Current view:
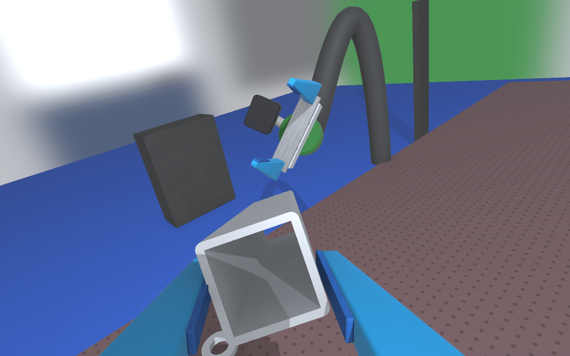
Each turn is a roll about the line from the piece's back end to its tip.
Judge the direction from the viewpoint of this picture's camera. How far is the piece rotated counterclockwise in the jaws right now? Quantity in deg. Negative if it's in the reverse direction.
17
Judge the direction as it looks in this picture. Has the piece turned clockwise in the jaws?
No
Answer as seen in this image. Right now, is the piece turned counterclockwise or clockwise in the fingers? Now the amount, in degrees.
17° counterclockwise
